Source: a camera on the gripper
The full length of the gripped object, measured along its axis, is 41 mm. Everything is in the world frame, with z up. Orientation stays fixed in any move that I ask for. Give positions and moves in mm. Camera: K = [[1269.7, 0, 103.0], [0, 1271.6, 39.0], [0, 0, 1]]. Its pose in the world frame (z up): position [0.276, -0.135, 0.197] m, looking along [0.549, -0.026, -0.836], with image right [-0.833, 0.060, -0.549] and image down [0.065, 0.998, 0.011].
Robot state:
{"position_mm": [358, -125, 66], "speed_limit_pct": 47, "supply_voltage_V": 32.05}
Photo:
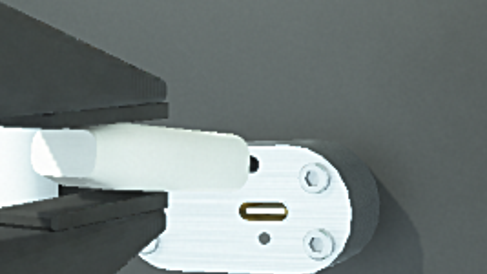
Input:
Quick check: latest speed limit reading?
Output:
47%
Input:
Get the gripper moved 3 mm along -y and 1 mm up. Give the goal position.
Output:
[358, -128, 67]
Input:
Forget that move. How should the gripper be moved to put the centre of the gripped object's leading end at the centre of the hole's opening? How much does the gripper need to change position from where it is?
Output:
[11, 10, -29]
